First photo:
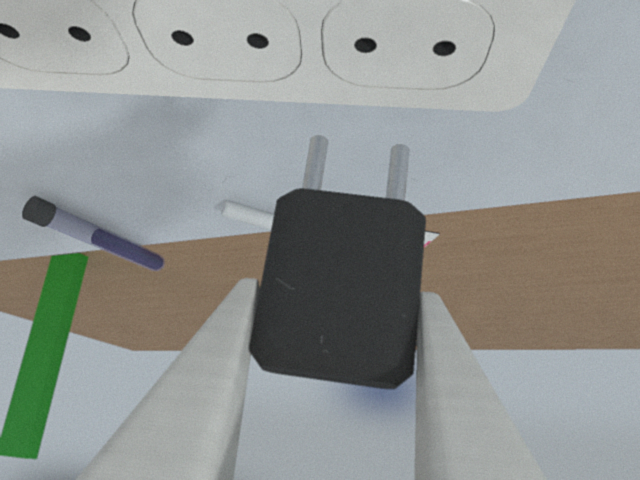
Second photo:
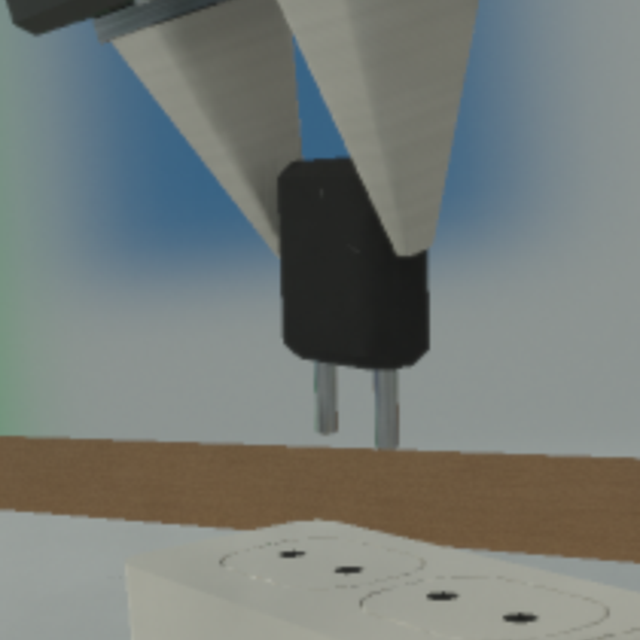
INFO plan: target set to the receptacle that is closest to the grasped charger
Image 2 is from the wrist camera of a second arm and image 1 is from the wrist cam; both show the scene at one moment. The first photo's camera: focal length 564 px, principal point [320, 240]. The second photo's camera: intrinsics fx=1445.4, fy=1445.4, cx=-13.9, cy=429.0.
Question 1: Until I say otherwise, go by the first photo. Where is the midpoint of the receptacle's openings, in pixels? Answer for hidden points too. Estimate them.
[404, 47]
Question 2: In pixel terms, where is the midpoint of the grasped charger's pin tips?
[359, 143]
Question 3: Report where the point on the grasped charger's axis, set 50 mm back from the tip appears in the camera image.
[331, 356]
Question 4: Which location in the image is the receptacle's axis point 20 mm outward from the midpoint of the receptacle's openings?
[402, 116]
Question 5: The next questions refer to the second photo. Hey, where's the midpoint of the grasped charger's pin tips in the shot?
[356, 440]
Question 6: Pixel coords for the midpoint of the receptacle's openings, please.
[319, 561]
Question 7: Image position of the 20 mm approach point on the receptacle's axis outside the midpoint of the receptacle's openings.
[312, 464]
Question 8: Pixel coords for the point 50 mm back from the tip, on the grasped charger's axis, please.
[349, 181]
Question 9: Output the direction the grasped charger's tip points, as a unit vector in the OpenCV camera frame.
[0.07, 0.98, 0.19]
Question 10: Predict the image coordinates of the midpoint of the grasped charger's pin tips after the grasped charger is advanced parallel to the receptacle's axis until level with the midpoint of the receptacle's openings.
[364, 566]
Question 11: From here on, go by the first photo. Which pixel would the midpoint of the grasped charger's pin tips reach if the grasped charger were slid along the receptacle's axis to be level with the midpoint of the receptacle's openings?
[366, 56]
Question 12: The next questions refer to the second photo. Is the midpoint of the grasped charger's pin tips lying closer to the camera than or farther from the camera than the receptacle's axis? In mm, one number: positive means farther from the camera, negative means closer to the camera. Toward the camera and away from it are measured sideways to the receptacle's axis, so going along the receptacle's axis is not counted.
-5
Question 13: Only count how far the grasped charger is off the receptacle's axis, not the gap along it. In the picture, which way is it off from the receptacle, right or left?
right
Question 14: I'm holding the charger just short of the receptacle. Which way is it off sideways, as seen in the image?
Right.
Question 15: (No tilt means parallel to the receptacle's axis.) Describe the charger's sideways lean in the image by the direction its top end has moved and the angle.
Right, 2°
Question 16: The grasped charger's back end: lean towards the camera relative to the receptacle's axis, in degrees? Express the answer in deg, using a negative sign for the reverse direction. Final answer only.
2
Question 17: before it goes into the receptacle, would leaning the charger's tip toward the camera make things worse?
no
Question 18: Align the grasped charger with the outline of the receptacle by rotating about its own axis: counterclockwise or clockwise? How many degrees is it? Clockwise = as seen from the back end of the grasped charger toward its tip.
Counterclockwise, 1 degree
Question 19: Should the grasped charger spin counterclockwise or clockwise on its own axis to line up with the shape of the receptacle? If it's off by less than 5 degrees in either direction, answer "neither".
neither
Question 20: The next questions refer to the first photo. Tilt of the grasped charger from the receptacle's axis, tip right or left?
Right
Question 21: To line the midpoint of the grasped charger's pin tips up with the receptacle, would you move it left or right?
Right
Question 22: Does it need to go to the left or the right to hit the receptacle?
right
